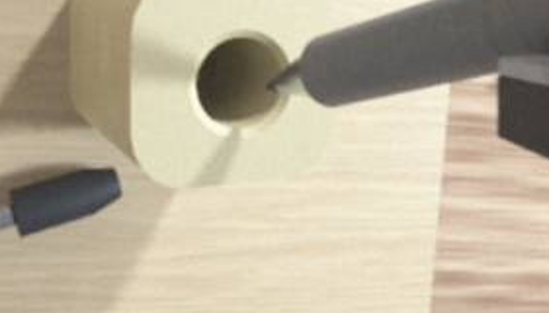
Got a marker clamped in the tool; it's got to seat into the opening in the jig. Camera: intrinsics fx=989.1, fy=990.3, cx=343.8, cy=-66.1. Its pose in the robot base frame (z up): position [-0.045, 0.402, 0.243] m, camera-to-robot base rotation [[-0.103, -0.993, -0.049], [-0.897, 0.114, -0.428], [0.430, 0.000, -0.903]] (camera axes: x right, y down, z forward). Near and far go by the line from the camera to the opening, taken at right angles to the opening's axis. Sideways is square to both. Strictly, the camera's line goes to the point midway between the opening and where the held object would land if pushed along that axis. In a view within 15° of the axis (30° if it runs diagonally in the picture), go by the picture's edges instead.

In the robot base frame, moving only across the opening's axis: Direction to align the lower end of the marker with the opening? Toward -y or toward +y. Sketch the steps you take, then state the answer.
Move toward the bottom of the picture ≈ 1.2 mm, along [-0.86, 0.50, 0.00]
Move further from the camera ≈ -4.1 mm, along [-0.50, -0.86, 0.00]
y: 1.2 × 0.5 + -4.1 × -0.86 = 4.1 mm
Final answer: +y
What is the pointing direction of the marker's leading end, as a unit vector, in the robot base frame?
[-0.23, 0.19, -0.95]
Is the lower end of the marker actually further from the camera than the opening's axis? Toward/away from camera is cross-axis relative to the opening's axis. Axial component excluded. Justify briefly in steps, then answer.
Leading end at (268, 87), opening at (242, 83)
Gap along the axis ≈ 2.8 mm
Pushed straight in, it lands at (263, 85)
Its miss has a component of 19.9 px further from the camera
Scale that way ≈ 4.82 px/mm
Offset = 19.9 / 4.82 = 4.1 mm
Final answer: yes
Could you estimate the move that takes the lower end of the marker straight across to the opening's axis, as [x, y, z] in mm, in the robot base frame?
[1.0, 4.2, 0.0]
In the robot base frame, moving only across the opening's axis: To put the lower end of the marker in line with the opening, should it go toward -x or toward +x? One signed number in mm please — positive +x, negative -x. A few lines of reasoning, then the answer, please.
Move toward the bottom of the picture ≈ 1.2 mm, along [-0.86, 0.50, 0.00]
Move further from the camera ≈ -4.1 mm, along [-0.50, -0.86, 0.00]
x: 1.2 × -0.86 + -4.1 × -0.5 = 1.0 mm
Final answer: 1.0
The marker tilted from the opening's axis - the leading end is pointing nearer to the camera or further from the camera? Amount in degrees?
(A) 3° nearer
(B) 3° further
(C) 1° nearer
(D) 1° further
A
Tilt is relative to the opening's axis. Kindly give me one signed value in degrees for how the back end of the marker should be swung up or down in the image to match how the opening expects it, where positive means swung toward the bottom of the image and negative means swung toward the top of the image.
+17°
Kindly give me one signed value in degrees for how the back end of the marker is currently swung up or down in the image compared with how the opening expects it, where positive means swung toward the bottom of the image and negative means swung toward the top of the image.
-17°
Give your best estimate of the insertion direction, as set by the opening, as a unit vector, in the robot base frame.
[0.00, 0.00, -1.00]
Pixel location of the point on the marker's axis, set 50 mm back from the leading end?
(433, 43)
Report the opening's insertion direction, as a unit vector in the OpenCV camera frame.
[-0.43, 0.00, 0.90]
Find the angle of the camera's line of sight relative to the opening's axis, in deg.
21°
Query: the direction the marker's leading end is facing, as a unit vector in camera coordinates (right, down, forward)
[-0.56, 0.25, 0.79]
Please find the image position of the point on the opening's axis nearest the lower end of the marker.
(247, 85)
